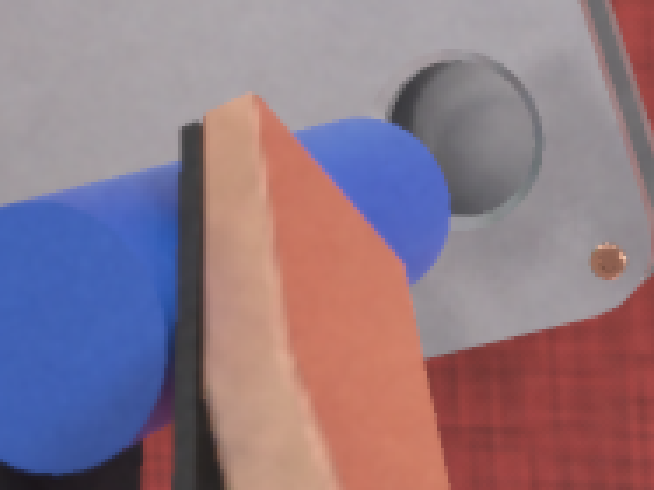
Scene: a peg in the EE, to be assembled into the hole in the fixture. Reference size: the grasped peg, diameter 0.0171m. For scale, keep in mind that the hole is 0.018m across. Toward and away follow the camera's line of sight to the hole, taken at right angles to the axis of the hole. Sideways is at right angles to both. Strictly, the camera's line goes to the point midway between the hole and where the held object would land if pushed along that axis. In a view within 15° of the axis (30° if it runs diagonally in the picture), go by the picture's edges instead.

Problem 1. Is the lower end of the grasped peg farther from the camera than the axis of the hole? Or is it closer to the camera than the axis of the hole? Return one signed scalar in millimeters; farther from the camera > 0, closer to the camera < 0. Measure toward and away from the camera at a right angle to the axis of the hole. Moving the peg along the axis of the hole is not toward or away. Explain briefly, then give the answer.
Tip at (362,207), hole at (453,139)
Gap along the axis ≈ 38.6 mm
Pushed straight in, it lands at (469,162)
Its miss has a component of 6.5 px closer to the camera
Scale that way ≈ 8.46 px/mm
Offset = 6.5 / 8.46 = 0.8 mm
So: -0.8
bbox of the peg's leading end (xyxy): [278, 117, 450, 296]
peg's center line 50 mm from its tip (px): (142,296)
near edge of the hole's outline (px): (525,111)
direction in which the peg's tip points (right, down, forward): [0.36, -0.02, 0.93]
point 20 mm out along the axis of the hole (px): (401,158)
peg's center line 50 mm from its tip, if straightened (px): (137,300)
